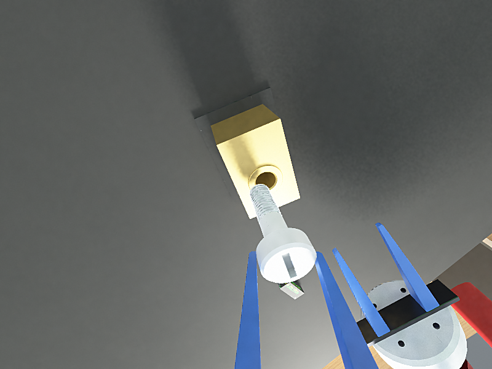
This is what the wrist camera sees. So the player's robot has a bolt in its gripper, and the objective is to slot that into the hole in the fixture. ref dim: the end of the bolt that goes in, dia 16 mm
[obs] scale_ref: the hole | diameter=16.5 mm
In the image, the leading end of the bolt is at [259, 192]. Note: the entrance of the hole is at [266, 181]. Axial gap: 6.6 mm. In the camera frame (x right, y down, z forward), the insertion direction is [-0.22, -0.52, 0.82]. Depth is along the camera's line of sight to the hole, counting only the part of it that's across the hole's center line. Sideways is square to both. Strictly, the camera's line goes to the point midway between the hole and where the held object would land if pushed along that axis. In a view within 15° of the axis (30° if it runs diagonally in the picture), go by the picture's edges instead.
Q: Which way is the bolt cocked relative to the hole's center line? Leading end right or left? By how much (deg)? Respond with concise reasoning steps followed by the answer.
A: Leading end at [259, 192]
50 mm back along its center line: [278, 239]
If it were straight, that would be at [282, 239]
The difference has a component of 3.2 px left
At about 1.72 px/mm, that's 3.2 / 1.72 = 1.9 mm
Its tail end leans asin(1.9 / 50) = 2° that way, so its leading end points right
=> 2° right
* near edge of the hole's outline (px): [262, 173]
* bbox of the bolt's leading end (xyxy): [249, 184, 268, 200]
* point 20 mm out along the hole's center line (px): [274, 196]
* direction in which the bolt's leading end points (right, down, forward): [-0.18, -0.52, 0.83]
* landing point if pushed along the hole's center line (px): [256, 187]
